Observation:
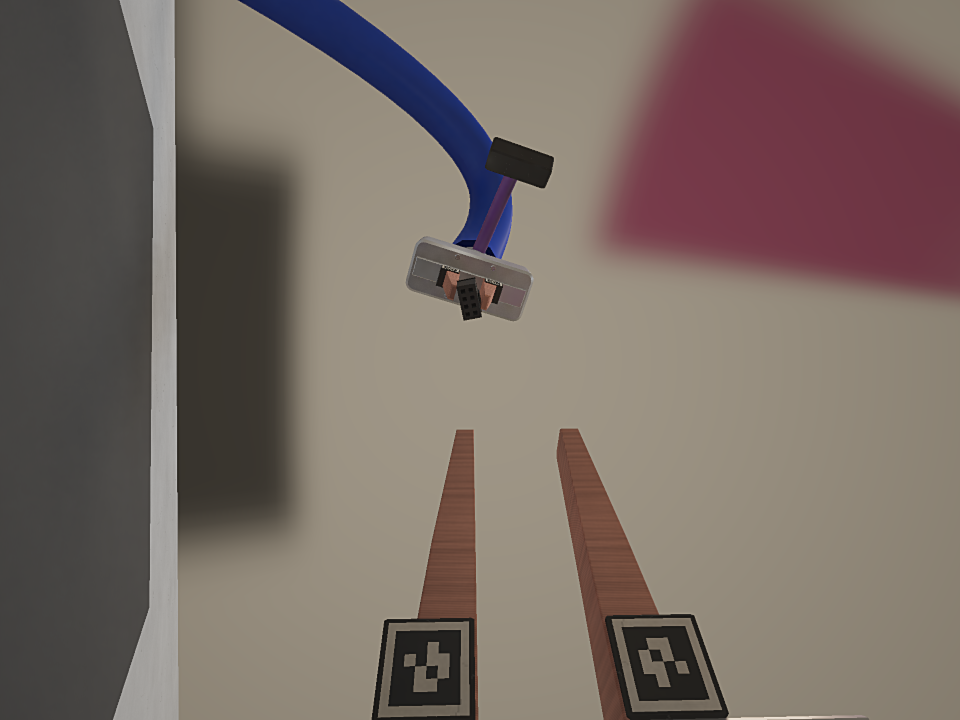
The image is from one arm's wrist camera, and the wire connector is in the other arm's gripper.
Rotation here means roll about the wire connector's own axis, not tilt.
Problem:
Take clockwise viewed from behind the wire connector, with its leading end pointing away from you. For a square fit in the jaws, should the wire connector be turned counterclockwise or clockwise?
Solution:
counterclockwise
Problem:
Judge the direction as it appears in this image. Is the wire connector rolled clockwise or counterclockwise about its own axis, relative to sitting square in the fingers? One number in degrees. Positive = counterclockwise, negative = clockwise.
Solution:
28.4
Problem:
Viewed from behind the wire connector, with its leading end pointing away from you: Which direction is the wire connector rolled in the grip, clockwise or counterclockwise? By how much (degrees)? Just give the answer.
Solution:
clockwise, 28.4°
